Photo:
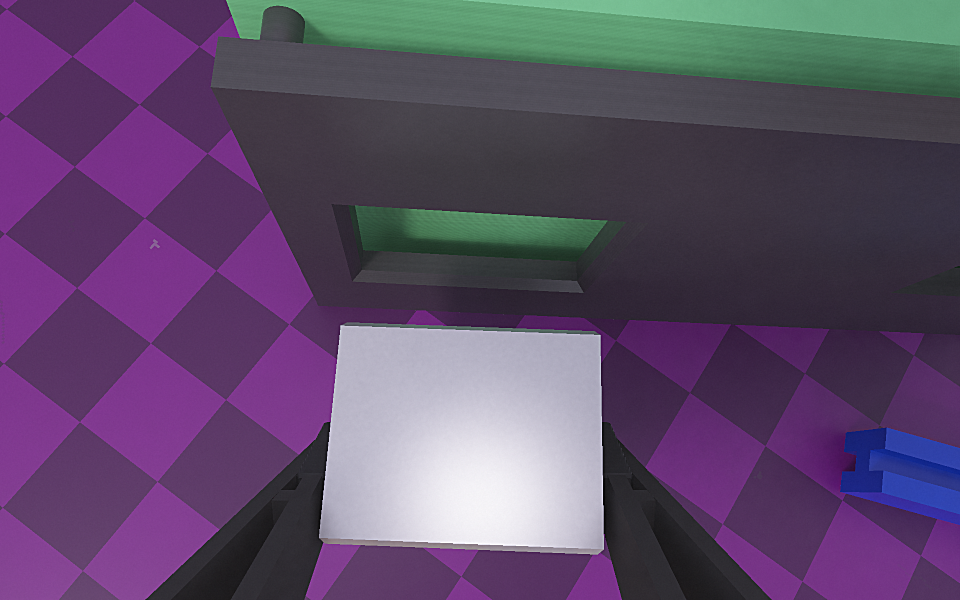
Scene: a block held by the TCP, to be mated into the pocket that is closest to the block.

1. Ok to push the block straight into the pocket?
Not yet. Roll the block 6° clockwise, as seen from its back end. Then push it straight in.
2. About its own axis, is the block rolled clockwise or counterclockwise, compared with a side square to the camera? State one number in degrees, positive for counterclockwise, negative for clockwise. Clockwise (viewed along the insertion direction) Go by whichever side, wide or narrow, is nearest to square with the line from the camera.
1
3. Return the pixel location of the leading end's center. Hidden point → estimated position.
[471, 347]
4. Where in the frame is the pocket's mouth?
[480, 256]
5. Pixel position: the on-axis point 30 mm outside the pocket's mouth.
[476, 420]
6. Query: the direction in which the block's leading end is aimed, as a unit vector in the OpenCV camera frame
[0.04, -0.95, 0.30]
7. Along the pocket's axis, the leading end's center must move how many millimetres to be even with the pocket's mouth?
17.5 mm
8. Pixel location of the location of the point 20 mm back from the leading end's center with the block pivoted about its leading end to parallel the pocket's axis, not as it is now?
[469, 464]
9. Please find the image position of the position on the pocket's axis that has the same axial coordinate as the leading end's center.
[478, 349]
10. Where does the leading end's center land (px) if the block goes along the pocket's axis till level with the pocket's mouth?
[473, 254]
